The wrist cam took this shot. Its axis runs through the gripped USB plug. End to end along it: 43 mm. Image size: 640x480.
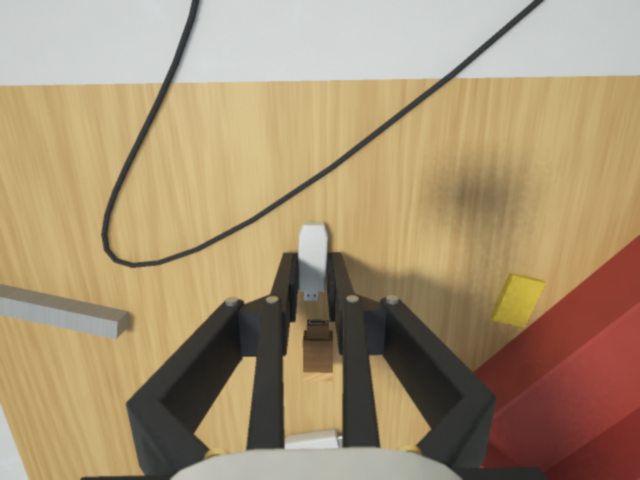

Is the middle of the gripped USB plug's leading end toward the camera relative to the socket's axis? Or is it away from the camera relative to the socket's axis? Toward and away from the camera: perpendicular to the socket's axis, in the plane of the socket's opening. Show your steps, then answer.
Tip at (311, 299), socket at (318, 322)
Gap along the axis ≈ 6.6 mm
Pushed straight in, it lands at (311, 310)
Its miss has a component of 11.7 px away from the camera
Scale that way ≈ 0.97 px/mm
Offset = 11.7 / 0.97 = 12.1 mm
=> Away

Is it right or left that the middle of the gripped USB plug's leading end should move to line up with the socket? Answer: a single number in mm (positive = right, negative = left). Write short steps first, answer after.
Tip at (311, 299), socket at (318, 322)
Gap along the axis ≈ 6.6 mm
Pushed straight in, it lands at (311, 310)
Its miss has a component of 6.6 px left
Scale that way ≈ 1.87 px/mm
Offset = 6.6 / 1.87 = 3.5 mm
=> 3.5

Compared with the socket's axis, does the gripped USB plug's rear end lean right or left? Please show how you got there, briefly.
Tip at (311, 299)
30 mm back along its center line: (312, 248)
If it were straight, that would be at (310, 248)
The difference has a component of 2.1 px right
At about 1.93 px/mm, that's 2.1 / 1.93 = 1.1 mm
Its rear end leans asin(1.1 / 30) = 2° that way, so its tip points left
=> Right
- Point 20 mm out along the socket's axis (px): (317, 287)
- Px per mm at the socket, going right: 1.9
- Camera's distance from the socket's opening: 19.3 cm
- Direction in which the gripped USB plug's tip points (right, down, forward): [-0.04, 0.95, 0.32]
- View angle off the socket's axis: 58 deg
